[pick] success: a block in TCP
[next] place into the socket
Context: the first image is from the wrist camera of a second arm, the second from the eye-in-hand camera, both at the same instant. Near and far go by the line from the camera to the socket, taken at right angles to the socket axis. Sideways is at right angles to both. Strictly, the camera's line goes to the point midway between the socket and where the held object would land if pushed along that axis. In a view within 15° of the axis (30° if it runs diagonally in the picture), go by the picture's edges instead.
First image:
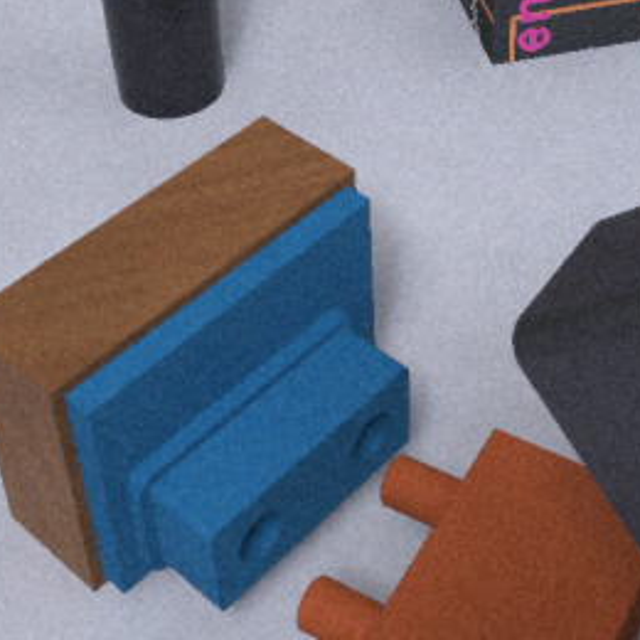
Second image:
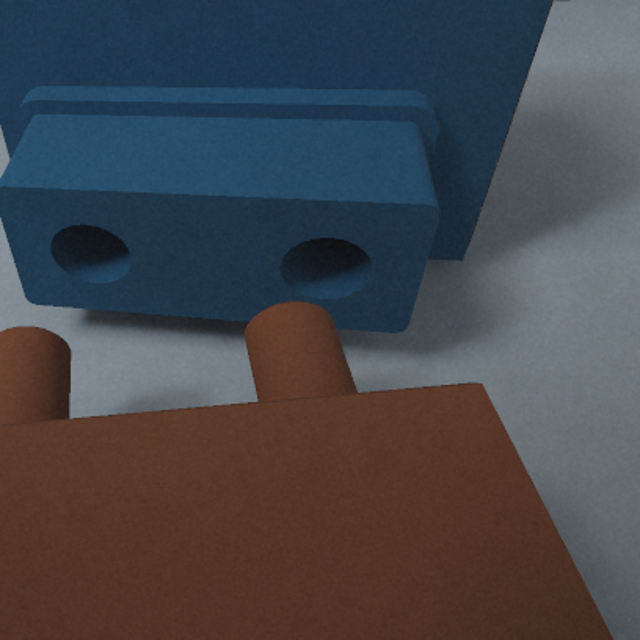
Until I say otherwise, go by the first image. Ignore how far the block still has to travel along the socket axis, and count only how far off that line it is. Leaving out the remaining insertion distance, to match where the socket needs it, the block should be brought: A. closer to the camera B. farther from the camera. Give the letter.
B
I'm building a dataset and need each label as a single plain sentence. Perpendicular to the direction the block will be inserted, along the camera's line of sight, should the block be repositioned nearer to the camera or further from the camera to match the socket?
It should be repositioned further from the camera.
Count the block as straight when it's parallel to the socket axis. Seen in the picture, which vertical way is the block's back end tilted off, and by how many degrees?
Up, 11°
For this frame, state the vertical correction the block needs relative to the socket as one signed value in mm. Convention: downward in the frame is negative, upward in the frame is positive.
+3 mm
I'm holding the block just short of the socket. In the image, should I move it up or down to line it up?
up
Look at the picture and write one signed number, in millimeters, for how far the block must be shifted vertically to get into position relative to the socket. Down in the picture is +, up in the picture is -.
-3 mm
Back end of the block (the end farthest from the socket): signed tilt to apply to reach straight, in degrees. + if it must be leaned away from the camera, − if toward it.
-7°
